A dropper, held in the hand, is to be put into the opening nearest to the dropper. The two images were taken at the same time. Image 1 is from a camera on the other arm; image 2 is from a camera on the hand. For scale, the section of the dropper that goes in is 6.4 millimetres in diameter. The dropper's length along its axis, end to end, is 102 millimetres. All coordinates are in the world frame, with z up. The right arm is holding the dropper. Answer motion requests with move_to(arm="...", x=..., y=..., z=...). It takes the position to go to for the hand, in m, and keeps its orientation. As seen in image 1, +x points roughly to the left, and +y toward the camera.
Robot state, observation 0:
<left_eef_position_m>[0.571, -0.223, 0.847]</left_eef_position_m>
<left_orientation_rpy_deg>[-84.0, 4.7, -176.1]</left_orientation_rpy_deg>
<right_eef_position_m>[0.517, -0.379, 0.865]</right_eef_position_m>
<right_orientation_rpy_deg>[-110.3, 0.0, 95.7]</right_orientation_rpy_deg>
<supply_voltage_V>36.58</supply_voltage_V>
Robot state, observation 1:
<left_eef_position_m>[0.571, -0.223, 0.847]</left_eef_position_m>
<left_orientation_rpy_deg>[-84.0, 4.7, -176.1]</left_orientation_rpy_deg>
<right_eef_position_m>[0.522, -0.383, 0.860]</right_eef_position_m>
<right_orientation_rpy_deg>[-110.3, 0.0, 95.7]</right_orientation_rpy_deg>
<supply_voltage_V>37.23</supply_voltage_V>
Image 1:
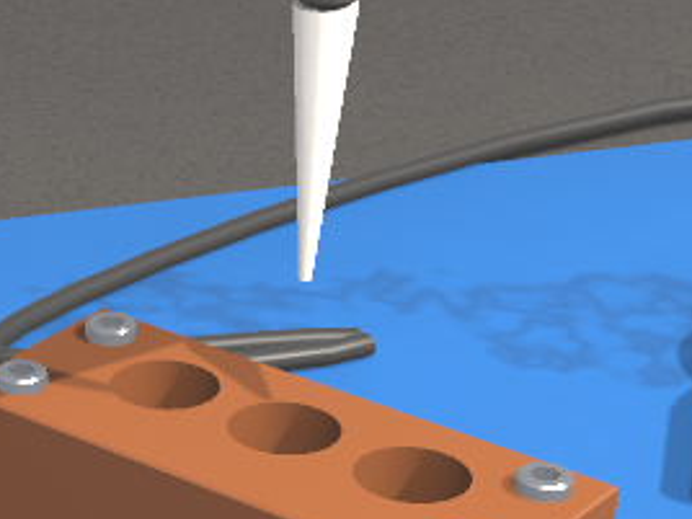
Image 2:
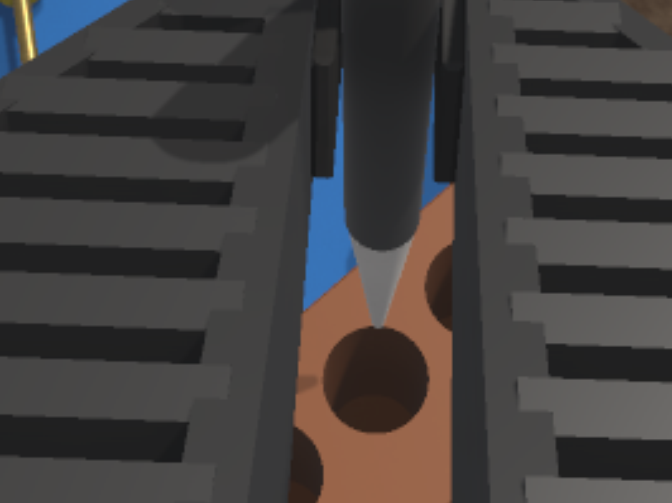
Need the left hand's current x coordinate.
0.571 m
